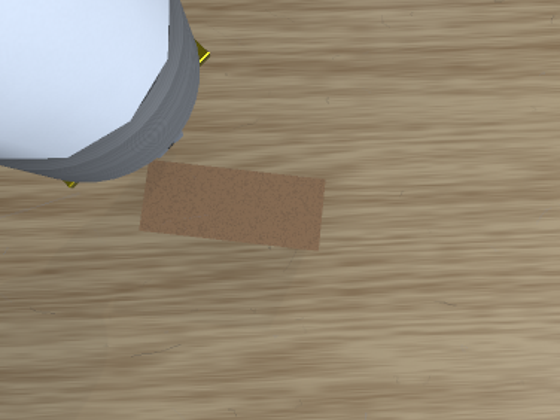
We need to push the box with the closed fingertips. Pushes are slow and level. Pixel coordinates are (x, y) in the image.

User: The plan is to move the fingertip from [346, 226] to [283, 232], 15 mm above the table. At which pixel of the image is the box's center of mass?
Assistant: [236, 207]

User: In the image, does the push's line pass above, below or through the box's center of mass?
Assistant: Below it

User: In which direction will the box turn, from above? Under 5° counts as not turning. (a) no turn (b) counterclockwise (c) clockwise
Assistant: c
